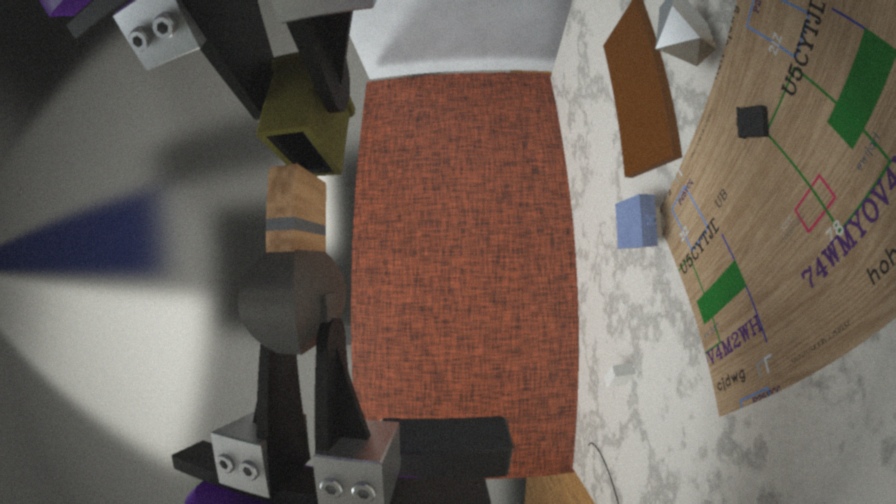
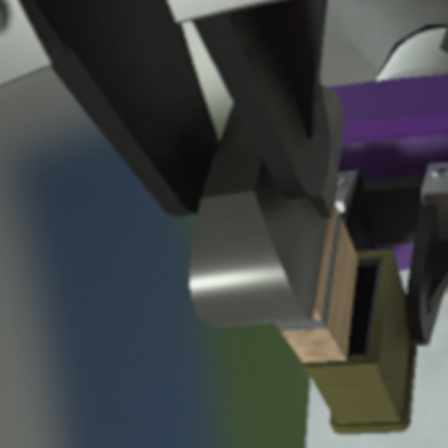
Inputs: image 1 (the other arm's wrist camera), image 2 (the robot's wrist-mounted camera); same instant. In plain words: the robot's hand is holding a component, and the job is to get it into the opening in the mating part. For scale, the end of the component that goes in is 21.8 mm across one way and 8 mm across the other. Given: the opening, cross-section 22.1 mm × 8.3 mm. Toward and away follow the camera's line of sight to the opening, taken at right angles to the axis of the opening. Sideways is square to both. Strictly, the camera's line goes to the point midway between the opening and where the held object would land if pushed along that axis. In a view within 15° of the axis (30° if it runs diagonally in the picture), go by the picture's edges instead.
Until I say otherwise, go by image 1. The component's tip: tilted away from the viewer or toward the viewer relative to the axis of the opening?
toward

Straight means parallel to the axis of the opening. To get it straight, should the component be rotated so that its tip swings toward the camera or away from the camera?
Away from the camera

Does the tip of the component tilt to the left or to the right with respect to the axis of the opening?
left

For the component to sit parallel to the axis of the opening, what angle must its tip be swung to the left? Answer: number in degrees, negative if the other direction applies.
-5.3

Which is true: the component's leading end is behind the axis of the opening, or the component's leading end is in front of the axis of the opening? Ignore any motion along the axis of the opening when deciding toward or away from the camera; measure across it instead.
behind

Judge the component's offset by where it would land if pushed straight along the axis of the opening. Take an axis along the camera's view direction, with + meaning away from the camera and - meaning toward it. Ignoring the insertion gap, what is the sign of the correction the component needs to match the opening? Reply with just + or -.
-

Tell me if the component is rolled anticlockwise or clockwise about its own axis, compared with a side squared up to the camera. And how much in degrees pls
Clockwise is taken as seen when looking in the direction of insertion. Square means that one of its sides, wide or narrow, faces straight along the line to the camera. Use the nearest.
anticlockwise, 25.4°

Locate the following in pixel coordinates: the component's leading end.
x=300, y=175

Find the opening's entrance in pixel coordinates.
x=302, y=155

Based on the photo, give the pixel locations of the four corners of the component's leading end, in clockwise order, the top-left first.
x=270, y=167, x=296, y=163, x=325, y=182, x=302, y=184

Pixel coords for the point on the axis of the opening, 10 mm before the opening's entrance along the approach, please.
x=297, y=190

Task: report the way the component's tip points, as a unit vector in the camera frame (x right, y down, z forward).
[-0.03, -1.00, 0.01]

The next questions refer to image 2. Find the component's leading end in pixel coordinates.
x=332, y=310

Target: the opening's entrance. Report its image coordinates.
x=350, y=304

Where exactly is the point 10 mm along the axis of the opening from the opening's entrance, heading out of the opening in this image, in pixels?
x=337, y=271

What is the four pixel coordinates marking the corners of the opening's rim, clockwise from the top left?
x=338, y=264, x=378, y=261, x=363, y=350, x=321, y=353

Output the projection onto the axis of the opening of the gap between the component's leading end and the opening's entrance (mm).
3.8 mm

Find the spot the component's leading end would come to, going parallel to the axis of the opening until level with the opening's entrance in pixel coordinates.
x=337, y=322

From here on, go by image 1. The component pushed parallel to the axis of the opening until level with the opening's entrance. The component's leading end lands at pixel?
x=302, y=162
